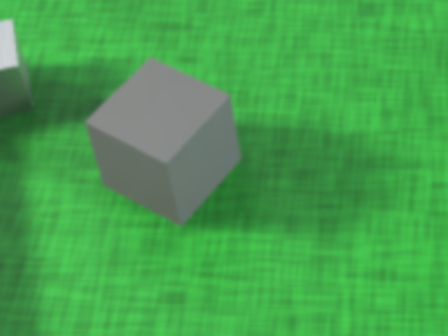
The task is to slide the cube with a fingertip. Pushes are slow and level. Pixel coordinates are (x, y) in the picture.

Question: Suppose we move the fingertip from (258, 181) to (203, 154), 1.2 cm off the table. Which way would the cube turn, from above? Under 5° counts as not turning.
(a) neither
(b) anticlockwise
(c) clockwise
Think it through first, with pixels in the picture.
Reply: In the picture, it goes mostly left.
The center of mass is at (165, 141). Projected to the push's height, it's at (169, 156).
The push's line passes above the center of mass.
Pushing left, above the center of mass, turns it counterclockwise.
Answer: b
